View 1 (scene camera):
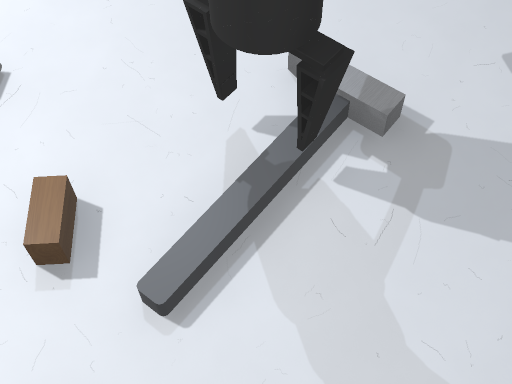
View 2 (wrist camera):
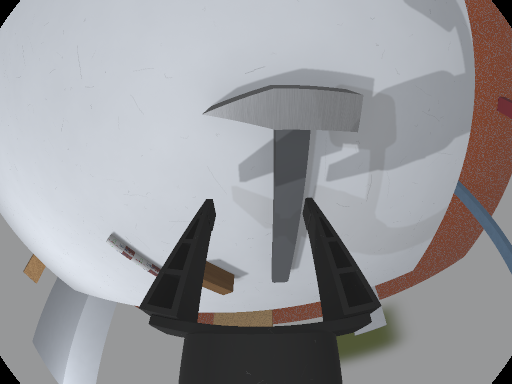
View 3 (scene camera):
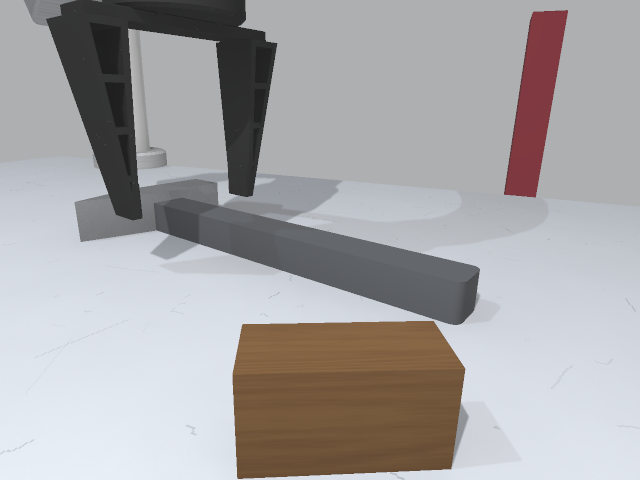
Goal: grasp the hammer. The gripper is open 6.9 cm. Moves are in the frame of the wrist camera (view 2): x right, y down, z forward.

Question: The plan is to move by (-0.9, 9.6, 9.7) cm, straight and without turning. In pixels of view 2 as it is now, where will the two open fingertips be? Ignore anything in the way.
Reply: (225, 270) and (276, 270)

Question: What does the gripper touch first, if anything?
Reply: The hammer

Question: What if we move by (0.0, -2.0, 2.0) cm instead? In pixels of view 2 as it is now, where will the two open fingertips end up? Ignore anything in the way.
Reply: (219, 182) and (298, 181)

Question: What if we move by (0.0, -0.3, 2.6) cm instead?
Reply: (220, 201) and (296, 200)

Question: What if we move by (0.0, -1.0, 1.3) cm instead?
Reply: (217, 193) and (299, 192)

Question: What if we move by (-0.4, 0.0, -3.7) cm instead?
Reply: (194, 212) and (313, 210)

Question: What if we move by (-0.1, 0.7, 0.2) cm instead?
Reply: (214, 215) and (302, 214)

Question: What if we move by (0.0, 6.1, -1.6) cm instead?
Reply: (213, 288) and (305, 287)
